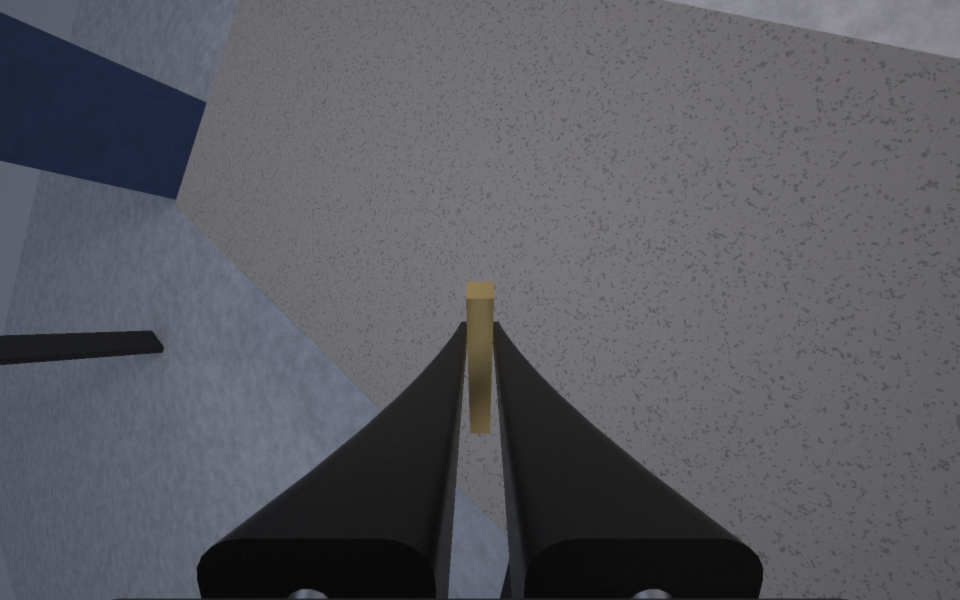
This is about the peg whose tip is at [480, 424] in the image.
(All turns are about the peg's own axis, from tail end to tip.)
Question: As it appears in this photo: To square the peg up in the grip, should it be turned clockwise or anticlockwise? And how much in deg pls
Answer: 0 degrees
